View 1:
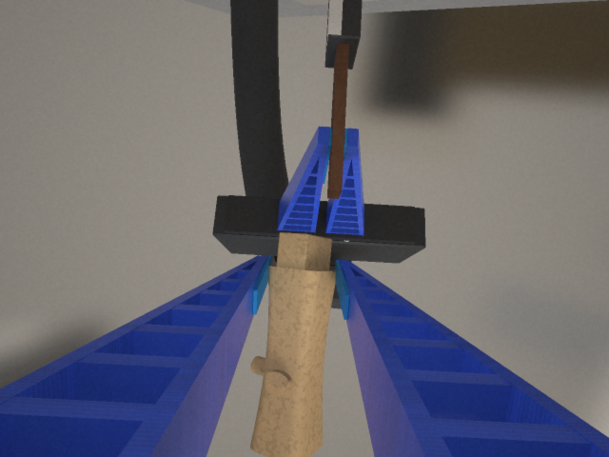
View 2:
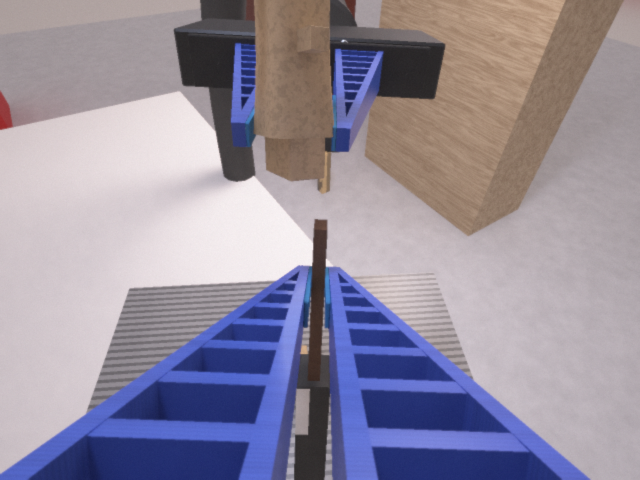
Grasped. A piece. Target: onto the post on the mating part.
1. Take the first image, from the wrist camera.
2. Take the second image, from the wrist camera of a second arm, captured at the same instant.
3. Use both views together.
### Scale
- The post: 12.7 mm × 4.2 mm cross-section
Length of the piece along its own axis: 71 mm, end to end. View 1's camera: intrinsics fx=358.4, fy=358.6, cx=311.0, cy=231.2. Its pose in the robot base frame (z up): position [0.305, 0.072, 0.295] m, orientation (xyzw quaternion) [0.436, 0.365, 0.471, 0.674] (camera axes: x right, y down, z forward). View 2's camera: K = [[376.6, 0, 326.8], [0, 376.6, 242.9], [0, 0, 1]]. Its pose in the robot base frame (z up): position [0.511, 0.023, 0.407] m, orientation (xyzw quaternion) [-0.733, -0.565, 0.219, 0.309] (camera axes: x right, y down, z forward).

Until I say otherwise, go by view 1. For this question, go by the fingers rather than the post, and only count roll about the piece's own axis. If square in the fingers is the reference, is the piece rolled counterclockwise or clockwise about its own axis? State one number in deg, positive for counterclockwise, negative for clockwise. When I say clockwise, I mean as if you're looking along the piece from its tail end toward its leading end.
+29
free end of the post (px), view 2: (320,224)
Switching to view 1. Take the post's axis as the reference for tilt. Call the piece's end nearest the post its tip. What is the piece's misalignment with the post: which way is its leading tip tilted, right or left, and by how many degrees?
Right, 2 degrees
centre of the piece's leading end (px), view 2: (294,174)
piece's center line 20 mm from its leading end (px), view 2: (292,103)
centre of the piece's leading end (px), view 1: (307,235)
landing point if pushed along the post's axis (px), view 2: (292,222)
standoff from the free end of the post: 15.2 mm
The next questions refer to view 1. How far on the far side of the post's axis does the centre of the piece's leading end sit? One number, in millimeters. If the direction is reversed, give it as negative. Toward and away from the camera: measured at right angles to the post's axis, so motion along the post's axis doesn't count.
-0.4
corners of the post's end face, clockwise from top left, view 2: (314,219), (327,219), (327,230), (313,229)
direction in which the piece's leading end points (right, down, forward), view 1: [0.09, -0.99, 0.07]
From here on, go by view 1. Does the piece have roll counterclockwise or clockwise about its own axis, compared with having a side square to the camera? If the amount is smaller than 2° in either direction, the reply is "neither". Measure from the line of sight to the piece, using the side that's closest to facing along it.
counterclockwise
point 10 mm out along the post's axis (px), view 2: (322,192)
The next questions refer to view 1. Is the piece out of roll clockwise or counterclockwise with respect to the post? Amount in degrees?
29° counterclockwise
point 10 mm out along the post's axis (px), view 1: (332,222)
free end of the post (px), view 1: (334,194)
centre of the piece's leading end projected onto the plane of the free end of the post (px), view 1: (309,193)
